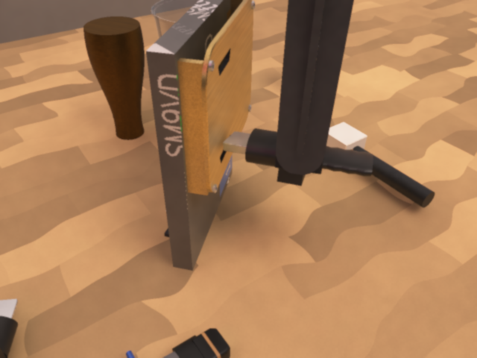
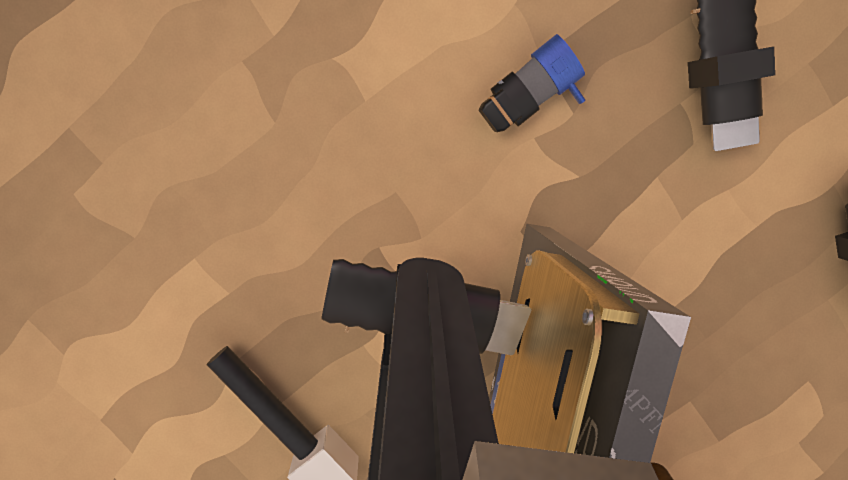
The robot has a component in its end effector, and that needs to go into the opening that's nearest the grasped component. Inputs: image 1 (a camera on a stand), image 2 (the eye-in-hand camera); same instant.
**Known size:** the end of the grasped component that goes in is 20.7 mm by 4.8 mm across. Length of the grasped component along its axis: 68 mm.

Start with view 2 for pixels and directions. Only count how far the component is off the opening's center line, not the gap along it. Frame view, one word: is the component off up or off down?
down

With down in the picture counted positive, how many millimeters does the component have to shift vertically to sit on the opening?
-2 mm

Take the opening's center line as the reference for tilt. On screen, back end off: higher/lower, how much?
Higher, 2.8°

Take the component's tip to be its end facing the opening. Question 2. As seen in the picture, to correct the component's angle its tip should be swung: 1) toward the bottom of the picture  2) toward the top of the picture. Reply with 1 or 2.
2

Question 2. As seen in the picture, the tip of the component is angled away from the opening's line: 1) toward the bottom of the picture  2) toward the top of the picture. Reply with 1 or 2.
1

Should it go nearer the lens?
No

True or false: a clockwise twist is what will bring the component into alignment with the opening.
False
